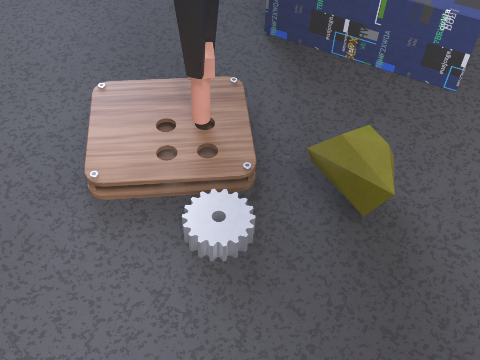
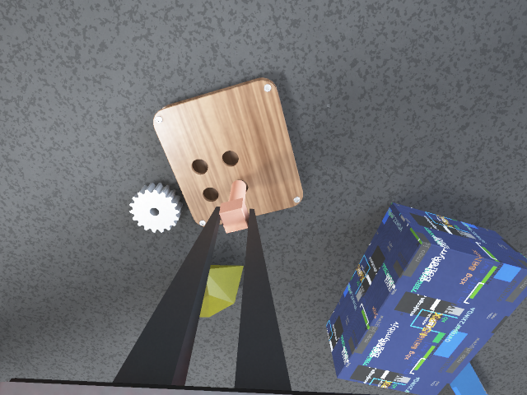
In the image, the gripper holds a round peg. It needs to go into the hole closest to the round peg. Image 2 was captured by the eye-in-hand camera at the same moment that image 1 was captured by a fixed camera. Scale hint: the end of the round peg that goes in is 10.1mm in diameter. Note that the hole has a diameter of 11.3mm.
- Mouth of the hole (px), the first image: (204, 123)
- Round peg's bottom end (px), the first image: (201, 120)
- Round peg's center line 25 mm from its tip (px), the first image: (200, 84)
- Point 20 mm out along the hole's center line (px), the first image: (204, 95)
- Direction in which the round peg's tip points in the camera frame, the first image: [-0.04, 0.67, 0.74]
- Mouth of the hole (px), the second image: (240, 187)
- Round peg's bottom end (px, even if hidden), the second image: (238, 186)
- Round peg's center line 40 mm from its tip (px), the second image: (234, 215)
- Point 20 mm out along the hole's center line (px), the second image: (237, 200)
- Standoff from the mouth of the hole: 2.3 mm
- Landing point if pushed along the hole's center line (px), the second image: (239, 184)
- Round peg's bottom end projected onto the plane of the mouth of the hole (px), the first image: (201, 123)
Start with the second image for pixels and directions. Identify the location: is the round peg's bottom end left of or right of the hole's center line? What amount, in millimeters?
Left, 0.8 mm
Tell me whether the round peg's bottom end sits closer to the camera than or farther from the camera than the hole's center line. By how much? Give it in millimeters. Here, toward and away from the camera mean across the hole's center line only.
Closer, 1.8 mm
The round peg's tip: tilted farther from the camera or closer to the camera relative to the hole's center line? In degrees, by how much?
Closer, 0.2°
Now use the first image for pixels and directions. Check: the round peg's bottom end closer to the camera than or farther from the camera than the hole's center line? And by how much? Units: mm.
Closer, 0.1 mm
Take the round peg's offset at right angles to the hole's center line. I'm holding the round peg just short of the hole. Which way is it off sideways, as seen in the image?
Left.
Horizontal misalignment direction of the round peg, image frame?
left
